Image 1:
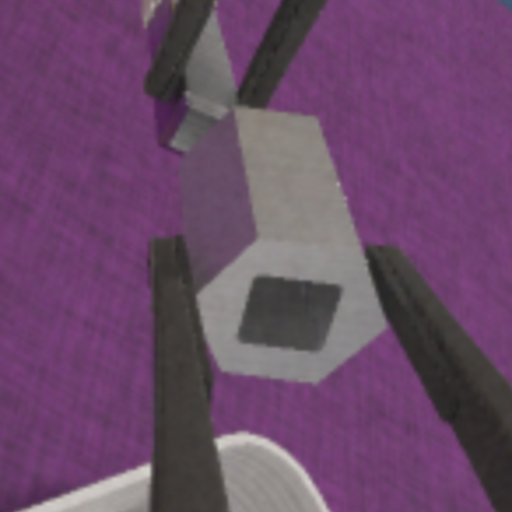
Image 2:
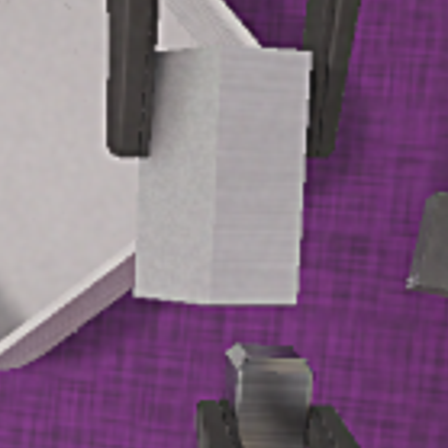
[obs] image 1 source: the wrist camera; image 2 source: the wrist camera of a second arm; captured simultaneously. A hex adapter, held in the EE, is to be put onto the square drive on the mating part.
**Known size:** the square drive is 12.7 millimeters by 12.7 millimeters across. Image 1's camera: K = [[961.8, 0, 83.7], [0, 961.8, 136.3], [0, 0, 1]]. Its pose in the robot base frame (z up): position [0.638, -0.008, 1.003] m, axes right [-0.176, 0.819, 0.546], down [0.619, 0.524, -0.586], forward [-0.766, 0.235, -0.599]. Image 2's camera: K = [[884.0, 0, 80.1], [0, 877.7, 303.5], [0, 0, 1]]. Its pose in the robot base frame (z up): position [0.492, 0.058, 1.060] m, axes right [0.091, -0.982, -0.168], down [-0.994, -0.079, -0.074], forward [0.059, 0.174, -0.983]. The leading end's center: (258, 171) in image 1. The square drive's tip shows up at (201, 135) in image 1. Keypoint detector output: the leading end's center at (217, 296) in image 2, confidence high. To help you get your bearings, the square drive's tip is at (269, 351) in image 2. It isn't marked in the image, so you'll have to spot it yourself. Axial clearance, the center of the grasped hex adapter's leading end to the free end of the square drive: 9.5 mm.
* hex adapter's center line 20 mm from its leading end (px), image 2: (222, 175)
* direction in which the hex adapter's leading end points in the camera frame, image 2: [-0.03, 0.99, 0.13]

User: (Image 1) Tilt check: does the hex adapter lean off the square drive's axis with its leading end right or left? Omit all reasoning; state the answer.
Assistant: right
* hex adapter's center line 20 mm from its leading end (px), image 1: (272, 238)

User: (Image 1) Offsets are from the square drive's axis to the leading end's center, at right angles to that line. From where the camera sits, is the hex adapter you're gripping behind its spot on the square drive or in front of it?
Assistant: Behind

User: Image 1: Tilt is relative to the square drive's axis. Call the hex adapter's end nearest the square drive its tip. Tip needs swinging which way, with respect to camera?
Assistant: Away from the camera.

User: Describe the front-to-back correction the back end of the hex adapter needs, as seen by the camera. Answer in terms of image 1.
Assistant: Leaning toward the camera

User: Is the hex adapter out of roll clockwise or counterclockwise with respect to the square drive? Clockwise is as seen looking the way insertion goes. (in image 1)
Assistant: counterclockwise

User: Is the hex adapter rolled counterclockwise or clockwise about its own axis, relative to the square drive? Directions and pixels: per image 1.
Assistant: counterclockwise
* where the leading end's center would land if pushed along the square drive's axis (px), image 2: (213, 351)
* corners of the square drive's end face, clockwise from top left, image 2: (233, 342), (292, 345), (308, 360), (244, 357)
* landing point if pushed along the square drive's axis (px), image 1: (252, 147)
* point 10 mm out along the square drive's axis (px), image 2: (274, 293)
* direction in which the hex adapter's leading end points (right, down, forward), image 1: [0.04, -0.51, 0.86]

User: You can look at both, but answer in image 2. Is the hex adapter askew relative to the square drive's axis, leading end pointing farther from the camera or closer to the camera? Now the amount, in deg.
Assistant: 4° closer

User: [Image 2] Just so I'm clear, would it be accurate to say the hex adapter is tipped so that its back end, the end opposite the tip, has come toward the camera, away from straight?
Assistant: No
